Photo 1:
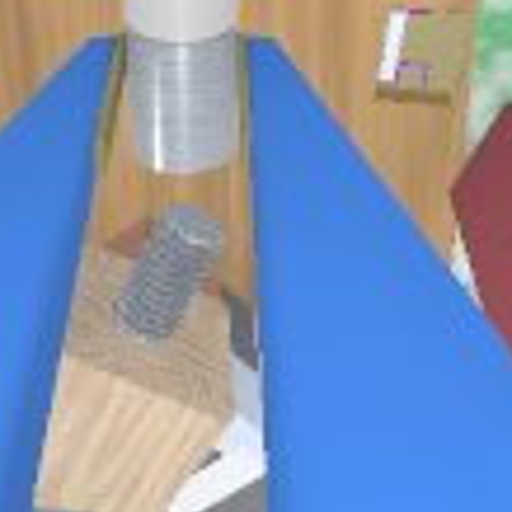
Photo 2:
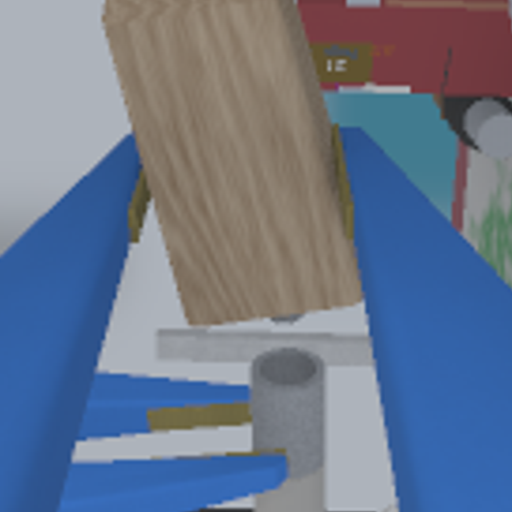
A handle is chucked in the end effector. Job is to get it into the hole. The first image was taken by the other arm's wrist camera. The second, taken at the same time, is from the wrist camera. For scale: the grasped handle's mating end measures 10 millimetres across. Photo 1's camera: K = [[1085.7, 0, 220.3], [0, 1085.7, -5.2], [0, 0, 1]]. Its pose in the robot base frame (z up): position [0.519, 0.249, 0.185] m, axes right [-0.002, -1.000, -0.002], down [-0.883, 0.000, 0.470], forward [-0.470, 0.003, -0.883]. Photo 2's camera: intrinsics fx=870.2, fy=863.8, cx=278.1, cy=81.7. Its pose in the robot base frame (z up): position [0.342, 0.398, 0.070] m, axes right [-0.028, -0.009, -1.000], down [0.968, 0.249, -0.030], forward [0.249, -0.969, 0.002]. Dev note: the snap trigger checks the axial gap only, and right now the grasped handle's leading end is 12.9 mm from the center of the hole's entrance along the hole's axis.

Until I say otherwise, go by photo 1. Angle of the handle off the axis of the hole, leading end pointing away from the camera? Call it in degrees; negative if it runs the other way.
8

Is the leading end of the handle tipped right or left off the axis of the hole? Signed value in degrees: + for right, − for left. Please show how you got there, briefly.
Leading end at [196, 222]
50 mm back along its center line: [46, 491]
If it were straight, that would be at [200, 479]
The difference has a component of 150.4 px left
At about 6.52 px/mm, that's 150.4 / 6.52 = 23.1 mm
Its tail end leans asin(23.1 / 50) = 28° that way, so its leading end points right
So: 28
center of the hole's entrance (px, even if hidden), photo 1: [183, 143]
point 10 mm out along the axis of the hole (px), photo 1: [185, 204]
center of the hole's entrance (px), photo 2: [287, 368]
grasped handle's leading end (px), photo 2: [287, 301]
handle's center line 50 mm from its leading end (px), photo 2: [232, 109]
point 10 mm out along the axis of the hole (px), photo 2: [287, 320]
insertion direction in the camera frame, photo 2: [0.02, 0.97, 0.25]
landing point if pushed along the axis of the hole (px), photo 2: [288, 363]
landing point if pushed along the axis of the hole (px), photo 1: [195, 143]
